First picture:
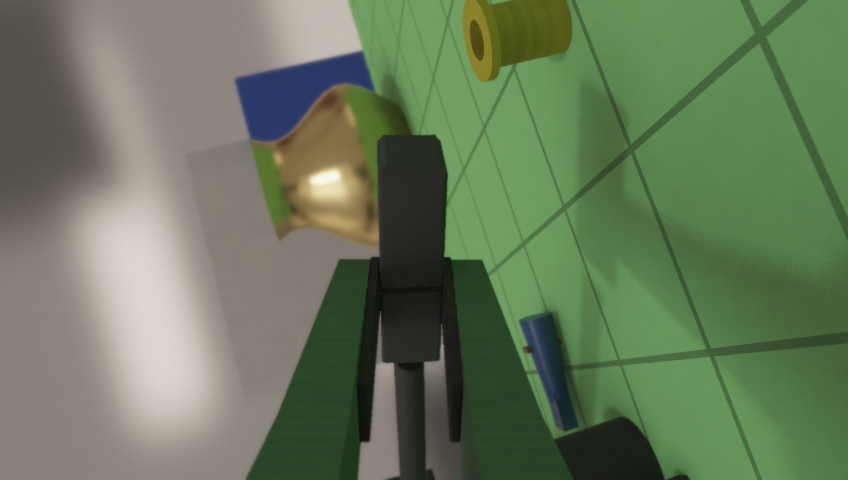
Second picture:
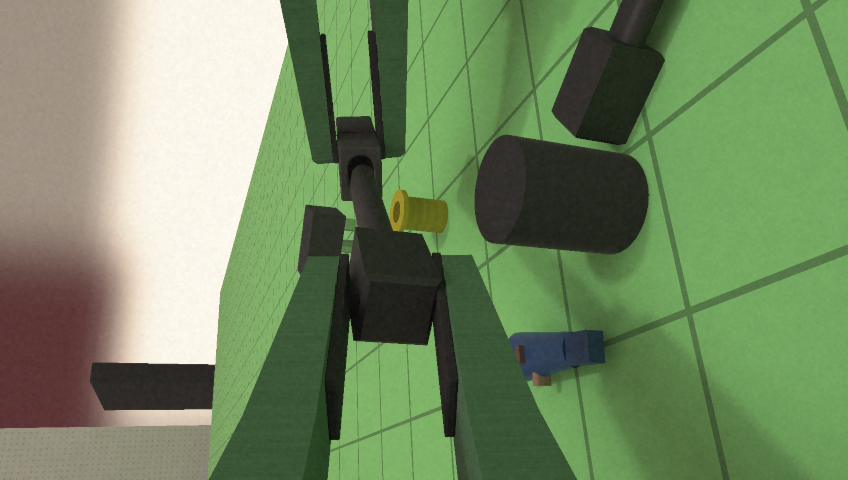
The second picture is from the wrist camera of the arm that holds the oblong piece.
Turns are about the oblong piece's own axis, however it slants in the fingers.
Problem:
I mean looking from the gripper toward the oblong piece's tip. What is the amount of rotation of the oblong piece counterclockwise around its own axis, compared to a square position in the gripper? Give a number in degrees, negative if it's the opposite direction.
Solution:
-10

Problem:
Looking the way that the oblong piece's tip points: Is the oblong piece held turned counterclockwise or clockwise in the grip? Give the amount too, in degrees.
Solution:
clockwise, 10°
